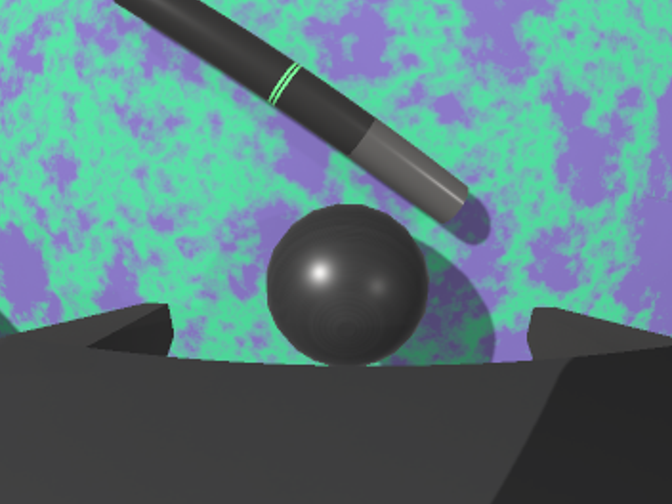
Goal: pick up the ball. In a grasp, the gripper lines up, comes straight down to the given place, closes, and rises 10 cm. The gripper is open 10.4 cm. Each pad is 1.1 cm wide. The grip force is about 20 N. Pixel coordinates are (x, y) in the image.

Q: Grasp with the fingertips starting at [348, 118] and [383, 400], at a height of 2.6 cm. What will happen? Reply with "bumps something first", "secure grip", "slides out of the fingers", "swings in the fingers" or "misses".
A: secure grip
